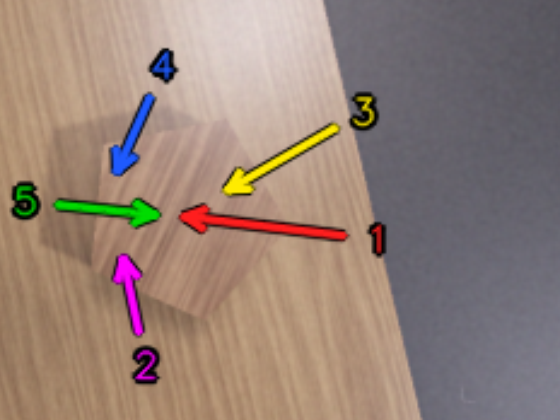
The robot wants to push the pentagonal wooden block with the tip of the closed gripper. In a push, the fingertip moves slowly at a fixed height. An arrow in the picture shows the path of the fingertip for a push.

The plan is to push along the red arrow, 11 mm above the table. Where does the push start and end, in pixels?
From (343, 235) to (184, 216)

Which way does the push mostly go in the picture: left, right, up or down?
left

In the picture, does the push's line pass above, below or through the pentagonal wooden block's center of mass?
Through it

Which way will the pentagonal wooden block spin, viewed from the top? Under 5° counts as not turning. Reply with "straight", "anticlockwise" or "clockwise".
straight
